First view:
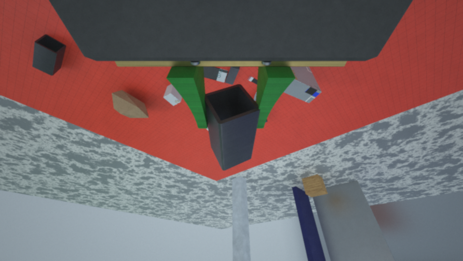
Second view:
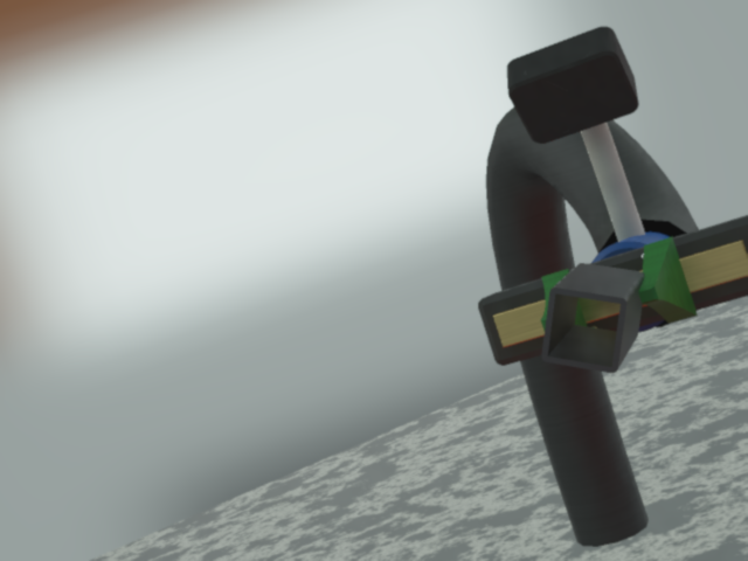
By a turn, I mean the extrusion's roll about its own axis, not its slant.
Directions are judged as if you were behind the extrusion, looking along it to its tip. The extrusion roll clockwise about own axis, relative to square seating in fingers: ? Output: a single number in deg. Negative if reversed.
-26
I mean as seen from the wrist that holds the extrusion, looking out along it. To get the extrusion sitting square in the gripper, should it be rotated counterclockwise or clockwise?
clockwise
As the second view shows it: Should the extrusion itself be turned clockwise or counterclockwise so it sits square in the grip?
counterclockwise
